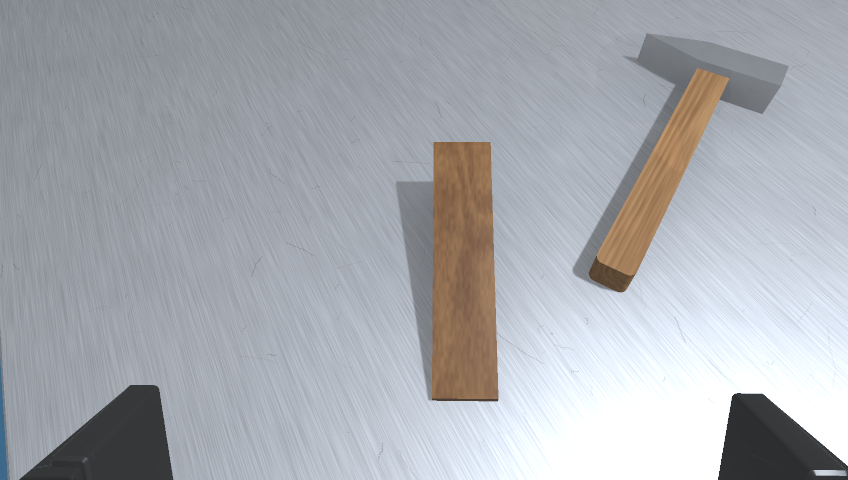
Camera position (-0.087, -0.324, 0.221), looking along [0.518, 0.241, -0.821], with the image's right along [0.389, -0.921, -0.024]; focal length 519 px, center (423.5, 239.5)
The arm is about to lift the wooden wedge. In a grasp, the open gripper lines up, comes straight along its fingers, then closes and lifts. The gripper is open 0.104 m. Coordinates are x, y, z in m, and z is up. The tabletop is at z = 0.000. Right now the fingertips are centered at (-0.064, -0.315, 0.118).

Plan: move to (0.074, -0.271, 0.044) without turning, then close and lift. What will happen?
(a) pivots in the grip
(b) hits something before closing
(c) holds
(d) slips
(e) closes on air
e

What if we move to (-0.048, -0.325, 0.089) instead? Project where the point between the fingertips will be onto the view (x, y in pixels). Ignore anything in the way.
(504, 428)

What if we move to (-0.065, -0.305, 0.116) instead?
(393, 429)

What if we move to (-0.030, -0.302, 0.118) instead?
(444, 276)
